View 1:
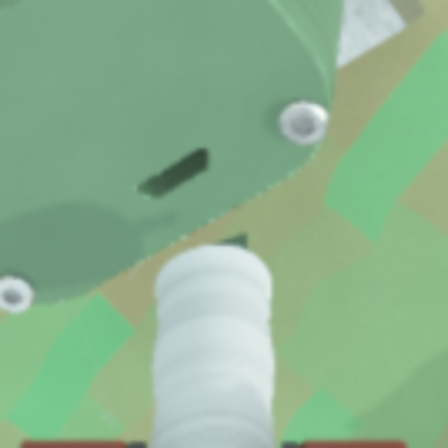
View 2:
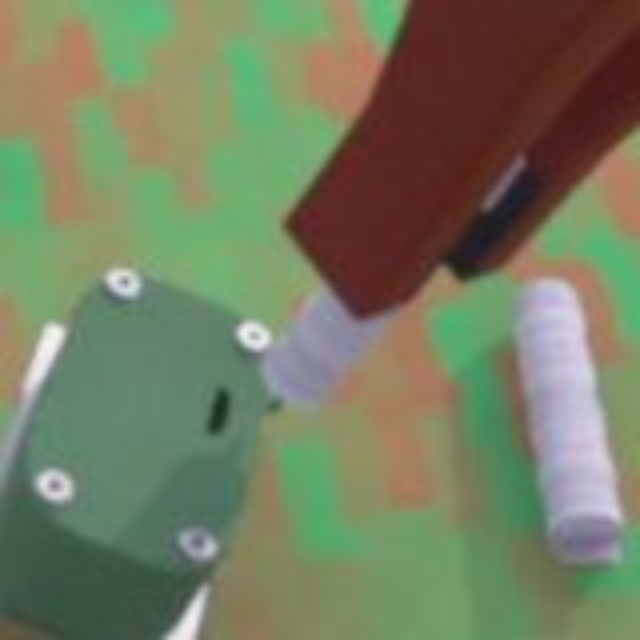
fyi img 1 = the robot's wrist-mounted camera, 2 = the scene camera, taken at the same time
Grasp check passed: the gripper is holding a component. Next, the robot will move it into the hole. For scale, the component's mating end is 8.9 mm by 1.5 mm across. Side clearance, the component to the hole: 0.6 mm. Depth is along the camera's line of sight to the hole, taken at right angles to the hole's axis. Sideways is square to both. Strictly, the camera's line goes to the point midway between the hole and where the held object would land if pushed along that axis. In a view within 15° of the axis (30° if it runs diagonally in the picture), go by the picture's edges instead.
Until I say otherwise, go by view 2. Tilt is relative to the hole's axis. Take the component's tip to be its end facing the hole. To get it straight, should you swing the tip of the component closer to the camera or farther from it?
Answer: farther
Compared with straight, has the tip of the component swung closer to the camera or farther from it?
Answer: closer
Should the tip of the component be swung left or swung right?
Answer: It should be swung right.
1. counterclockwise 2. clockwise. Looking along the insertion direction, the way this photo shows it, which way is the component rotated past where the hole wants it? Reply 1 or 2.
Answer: 2
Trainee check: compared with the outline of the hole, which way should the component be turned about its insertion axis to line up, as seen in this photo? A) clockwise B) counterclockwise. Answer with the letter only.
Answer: B
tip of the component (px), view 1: (213, 250)
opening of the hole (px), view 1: (175, 176)
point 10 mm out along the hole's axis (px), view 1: (162, 231)
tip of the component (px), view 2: (277, 399)
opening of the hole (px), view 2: (220, 411)
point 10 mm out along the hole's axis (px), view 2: (243, 372)
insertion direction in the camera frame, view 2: [-0.38, 0.67, 0.64]
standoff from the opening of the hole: 6.3 mm
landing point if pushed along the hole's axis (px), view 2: (262, 424)
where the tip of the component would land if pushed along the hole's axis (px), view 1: (219, 215)
